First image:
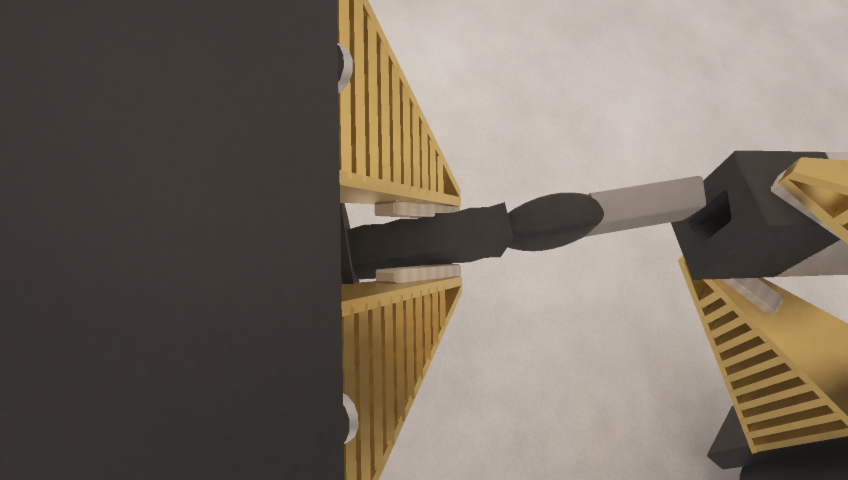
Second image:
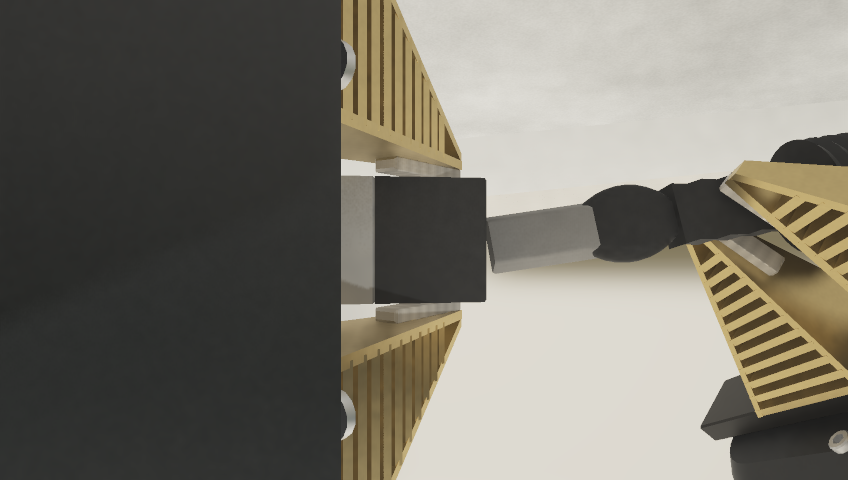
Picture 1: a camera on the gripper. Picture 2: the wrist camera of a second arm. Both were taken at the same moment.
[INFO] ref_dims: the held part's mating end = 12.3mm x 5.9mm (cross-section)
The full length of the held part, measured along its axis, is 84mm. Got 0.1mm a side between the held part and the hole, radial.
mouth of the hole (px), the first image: (711, 218)
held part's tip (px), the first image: (690, 200)
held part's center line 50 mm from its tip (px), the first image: (447, 240)
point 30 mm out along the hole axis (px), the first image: (571, 220)
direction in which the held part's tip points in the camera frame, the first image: [0.98, -0.16, 0.09]
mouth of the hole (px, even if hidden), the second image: (476, 239)
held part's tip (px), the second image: (489, 244)
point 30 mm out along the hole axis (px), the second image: (617, 239)
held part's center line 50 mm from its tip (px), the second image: (720, 209)
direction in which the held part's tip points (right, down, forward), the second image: [-0.99, 0.15, -0.05]
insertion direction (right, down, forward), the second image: [-0.99, 0.00, -0.13]
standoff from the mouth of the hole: 4 mm
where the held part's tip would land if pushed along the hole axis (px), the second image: (471, 244)
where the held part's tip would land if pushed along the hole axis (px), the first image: (706, 200)
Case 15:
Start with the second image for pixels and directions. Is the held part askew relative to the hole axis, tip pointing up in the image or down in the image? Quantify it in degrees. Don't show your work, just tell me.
down, 8°
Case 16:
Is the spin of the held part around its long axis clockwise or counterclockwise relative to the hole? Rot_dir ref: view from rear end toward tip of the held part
clockwise
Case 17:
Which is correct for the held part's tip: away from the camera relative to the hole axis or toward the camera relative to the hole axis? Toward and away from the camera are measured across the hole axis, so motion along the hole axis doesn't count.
away
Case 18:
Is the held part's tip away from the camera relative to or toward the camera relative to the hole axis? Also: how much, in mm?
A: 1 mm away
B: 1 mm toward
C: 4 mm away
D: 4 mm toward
C
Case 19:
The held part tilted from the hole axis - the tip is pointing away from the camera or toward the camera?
away
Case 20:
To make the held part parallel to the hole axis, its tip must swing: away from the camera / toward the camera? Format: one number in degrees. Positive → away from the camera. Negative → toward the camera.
-5
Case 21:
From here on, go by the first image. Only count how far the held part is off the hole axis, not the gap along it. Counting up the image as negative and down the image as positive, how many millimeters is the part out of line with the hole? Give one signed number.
-4 mm
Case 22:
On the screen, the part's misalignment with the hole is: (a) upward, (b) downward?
(a) upward
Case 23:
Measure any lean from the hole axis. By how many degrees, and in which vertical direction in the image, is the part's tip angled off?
9° up
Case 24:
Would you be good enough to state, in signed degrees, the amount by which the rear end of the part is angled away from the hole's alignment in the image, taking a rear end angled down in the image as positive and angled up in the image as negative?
+9°
